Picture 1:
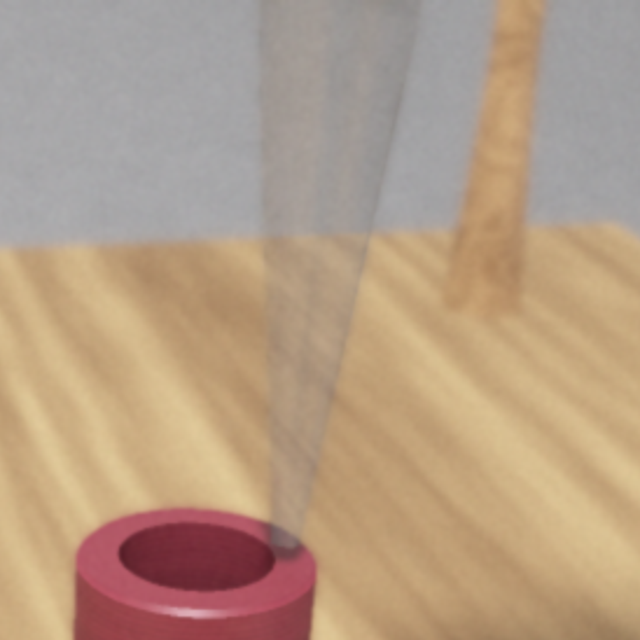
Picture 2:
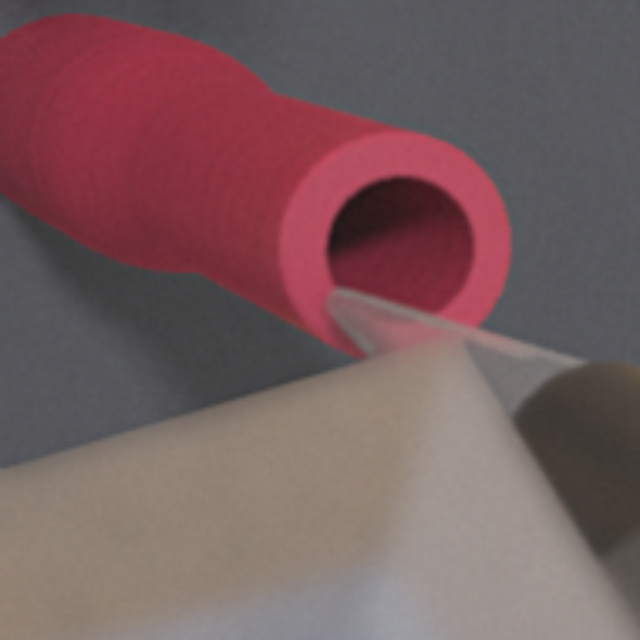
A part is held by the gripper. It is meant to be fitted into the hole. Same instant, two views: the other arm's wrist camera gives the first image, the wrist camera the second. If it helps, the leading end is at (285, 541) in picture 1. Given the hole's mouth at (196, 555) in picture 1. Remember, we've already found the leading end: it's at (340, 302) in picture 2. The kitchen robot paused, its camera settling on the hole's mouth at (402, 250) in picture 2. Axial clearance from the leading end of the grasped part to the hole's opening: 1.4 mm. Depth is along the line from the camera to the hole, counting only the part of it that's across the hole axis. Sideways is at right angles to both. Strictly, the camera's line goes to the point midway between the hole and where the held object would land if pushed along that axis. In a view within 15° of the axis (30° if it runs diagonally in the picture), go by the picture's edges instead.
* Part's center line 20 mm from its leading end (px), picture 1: (313, 261)
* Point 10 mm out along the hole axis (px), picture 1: (204, 424)
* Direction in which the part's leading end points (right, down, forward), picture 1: [-0.05, 0.89, 0.45]
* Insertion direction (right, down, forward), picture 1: [-0.03, 0.86, 0.50]
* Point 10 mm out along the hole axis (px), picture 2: (457, 272)
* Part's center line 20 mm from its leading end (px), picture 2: (458, 377)
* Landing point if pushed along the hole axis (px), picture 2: (332, 299)
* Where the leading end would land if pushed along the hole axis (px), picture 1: (283, 559)

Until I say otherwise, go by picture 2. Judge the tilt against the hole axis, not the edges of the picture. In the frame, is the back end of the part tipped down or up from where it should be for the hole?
down

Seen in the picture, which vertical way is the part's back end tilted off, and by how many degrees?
Down, 3°

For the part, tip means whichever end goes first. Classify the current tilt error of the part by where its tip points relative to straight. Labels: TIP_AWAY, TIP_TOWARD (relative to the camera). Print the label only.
TIP_TOWARD

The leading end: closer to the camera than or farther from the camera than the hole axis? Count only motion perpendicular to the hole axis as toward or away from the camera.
Closer

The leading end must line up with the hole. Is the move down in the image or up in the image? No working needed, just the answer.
Up

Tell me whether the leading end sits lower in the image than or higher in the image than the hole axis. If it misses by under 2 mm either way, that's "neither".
Lower
